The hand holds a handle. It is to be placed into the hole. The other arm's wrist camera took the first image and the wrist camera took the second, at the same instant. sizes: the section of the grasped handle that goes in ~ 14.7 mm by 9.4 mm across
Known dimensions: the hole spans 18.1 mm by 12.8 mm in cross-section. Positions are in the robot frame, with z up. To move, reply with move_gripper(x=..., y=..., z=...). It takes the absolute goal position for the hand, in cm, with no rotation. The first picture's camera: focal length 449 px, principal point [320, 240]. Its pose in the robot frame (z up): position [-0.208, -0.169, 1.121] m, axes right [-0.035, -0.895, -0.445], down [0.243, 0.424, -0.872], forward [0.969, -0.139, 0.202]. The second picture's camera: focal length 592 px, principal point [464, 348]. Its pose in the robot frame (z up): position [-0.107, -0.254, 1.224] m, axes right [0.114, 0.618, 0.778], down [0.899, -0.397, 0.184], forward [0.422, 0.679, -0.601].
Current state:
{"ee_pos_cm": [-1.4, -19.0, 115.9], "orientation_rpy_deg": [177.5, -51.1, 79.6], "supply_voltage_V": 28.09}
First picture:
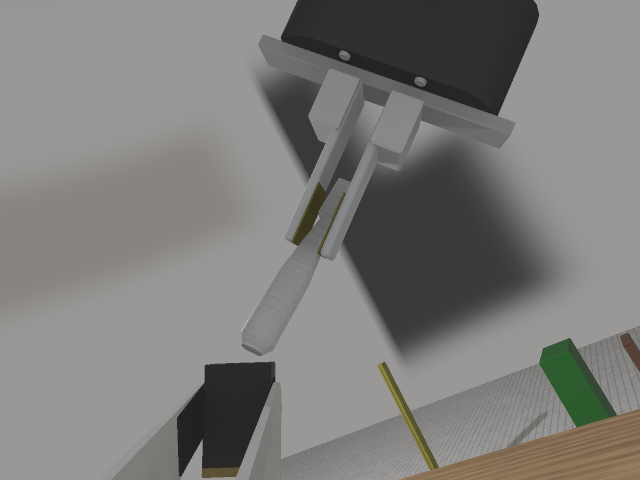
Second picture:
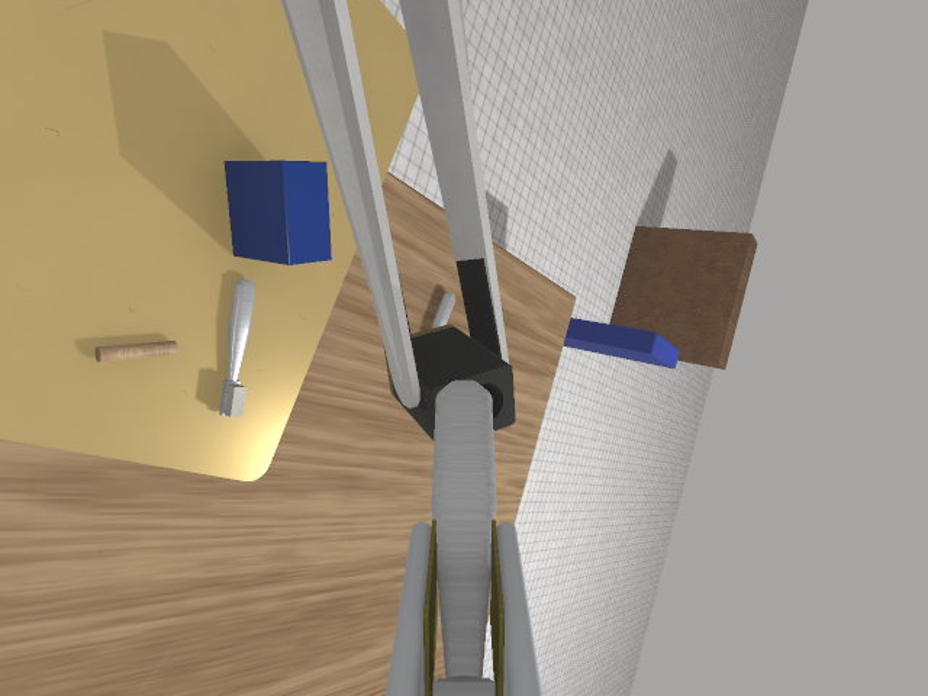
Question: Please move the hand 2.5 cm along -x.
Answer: move_gripper(x=-3.9, y=-19.0, z=115.9)
